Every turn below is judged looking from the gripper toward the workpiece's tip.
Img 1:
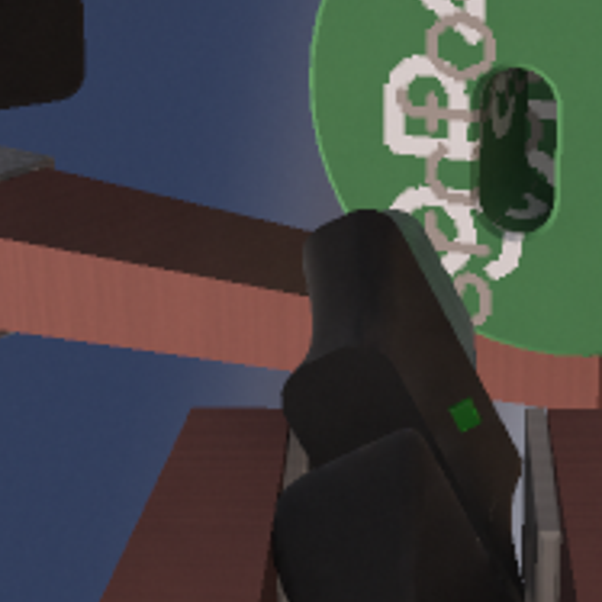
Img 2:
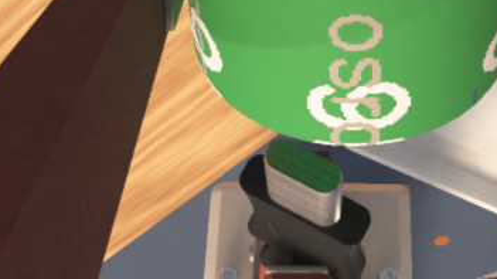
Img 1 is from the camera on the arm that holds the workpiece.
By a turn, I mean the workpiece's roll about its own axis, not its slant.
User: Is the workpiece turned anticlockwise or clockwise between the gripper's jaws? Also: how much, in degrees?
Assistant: Anticlockwise, 27°

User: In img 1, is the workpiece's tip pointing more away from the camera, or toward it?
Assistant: Away

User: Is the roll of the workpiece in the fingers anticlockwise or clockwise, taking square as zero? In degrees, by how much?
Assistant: Anticlockwise, 27°
